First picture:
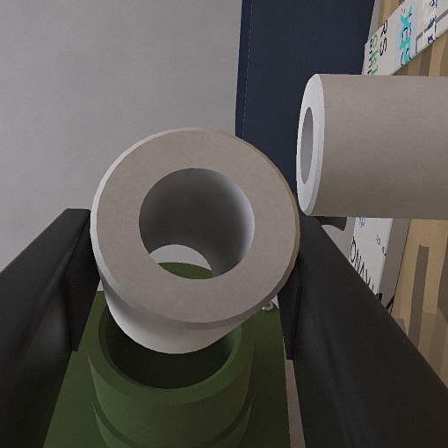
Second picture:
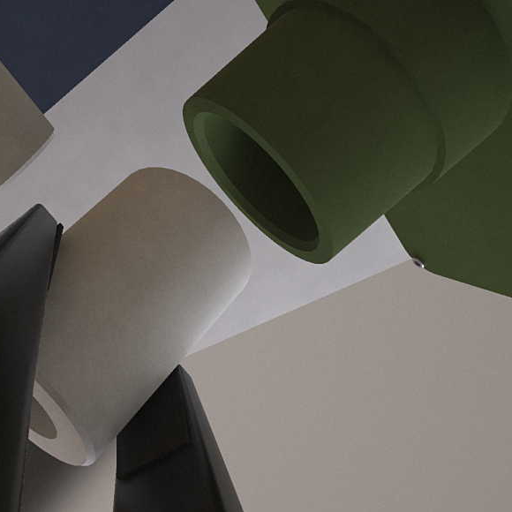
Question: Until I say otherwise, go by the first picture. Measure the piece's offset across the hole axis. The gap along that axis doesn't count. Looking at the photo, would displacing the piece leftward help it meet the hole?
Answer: Yes

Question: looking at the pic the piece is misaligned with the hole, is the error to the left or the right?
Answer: to the right

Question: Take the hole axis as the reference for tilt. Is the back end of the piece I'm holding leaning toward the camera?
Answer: Yes.

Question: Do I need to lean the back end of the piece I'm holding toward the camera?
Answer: No.

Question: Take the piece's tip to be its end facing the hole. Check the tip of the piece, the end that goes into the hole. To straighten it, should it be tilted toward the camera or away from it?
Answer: Toward the camera

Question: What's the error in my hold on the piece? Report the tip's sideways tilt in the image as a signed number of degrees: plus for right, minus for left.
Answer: -4°

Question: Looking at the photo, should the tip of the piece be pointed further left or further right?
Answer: It should be pointed further right.
